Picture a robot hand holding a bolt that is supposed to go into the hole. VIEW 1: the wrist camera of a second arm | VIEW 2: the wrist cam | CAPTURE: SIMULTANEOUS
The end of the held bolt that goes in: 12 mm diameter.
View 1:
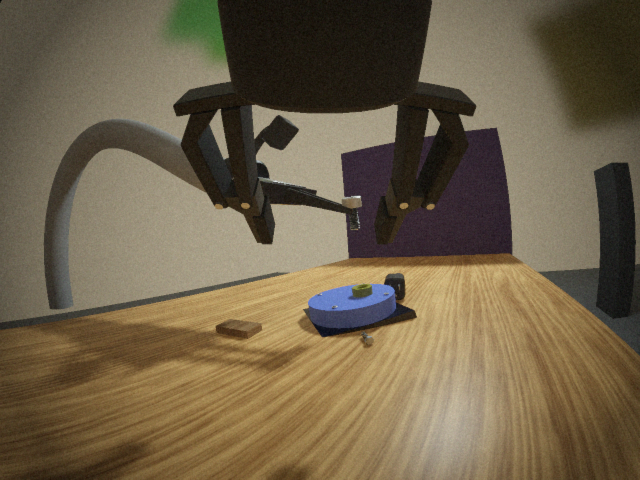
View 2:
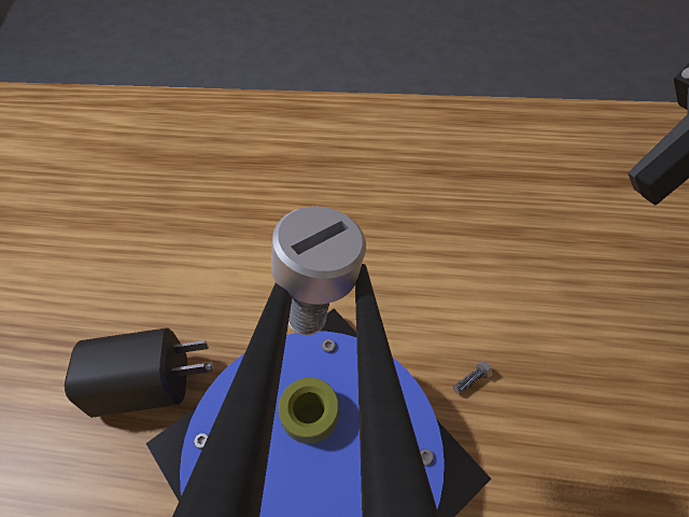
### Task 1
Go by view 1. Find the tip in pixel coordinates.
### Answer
(355, 228)
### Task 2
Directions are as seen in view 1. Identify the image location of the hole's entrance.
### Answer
(361, 286)
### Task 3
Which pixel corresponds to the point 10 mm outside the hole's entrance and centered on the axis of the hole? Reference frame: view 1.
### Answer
(360, 278)
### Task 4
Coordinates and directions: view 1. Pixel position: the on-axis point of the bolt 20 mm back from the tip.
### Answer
(353, 212)
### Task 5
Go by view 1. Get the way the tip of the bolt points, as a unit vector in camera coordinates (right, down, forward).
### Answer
[0.16, 0.96, 0.21]
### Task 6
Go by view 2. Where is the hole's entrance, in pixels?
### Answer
(308, 406)
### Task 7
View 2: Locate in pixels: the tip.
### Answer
(306, 318)
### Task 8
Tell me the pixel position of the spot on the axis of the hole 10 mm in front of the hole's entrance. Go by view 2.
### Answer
(307, 398)
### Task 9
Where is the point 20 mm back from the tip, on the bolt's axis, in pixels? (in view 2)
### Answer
(312, 280)
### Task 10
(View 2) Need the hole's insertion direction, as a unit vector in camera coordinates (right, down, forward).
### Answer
[0.00, 0.57, 0.82]
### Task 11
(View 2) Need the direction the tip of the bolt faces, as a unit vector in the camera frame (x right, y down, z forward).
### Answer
[-0.15, 0.62, 0.77]
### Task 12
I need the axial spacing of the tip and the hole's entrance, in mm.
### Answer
71
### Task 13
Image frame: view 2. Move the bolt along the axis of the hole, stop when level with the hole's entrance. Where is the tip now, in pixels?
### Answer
(317, 397)
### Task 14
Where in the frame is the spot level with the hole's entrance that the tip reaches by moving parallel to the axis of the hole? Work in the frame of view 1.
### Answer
(363, 287)
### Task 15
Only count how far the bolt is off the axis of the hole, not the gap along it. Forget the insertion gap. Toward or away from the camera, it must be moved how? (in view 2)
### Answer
Toward the camera
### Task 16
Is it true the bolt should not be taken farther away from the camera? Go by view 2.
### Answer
Yes
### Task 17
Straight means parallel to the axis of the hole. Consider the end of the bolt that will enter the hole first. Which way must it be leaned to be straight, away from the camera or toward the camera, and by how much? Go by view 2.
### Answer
Away from the camera, 2°
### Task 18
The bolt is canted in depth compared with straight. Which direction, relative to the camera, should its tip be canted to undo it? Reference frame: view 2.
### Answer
Away from the camera
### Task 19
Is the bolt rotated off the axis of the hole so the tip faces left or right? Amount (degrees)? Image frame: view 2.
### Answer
9 degrees left
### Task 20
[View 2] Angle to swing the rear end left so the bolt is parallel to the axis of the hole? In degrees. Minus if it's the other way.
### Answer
9
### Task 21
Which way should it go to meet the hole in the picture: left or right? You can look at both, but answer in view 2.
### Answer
Left
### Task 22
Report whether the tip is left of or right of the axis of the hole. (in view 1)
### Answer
right
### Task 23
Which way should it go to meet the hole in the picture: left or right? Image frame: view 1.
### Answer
Left
